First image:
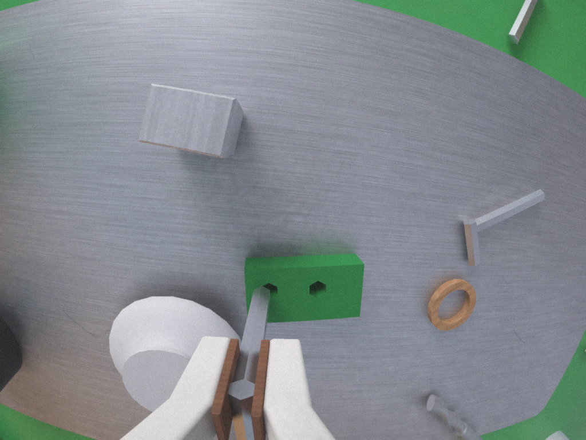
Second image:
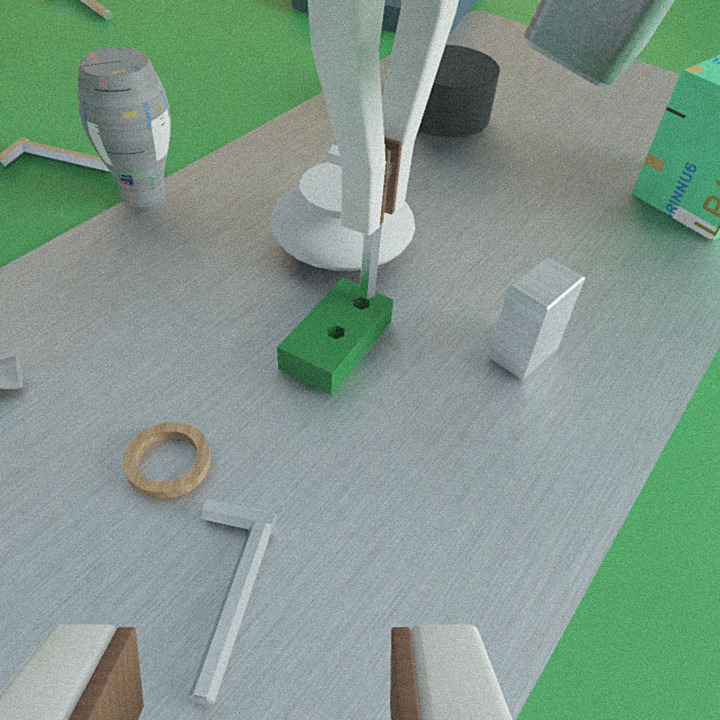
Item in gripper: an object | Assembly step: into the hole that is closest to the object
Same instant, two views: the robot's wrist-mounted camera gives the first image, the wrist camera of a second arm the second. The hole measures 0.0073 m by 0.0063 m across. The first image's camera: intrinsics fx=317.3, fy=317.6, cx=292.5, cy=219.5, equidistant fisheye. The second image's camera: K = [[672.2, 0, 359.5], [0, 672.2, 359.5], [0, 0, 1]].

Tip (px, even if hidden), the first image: [262, 293]
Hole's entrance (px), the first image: [269, 291]
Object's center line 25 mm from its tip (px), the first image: [254, 333]
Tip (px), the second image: [366, 294]
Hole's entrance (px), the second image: [361, 303]
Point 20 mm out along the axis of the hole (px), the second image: [364, 262]
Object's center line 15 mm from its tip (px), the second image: [369, 261]
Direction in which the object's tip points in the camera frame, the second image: [-0.07, 0.74, 0.67]
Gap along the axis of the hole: 2.9 mm
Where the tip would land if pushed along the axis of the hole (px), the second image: [366, 300]
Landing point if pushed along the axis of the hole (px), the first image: [262, 290]

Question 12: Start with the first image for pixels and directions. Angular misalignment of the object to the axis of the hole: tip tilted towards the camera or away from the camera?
Towards

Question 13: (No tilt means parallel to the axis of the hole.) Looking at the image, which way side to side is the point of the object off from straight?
Right

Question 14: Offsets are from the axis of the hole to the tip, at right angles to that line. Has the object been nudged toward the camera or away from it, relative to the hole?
Toward it

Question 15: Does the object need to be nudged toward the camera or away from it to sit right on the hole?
Away from it

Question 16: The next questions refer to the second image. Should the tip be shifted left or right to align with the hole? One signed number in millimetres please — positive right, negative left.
-1.8

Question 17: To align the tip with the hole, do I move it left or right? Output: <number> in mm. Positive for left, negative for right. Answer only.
1.8

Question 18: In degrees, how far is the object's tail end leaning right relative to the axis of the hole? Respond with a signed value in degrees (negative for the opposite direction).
1
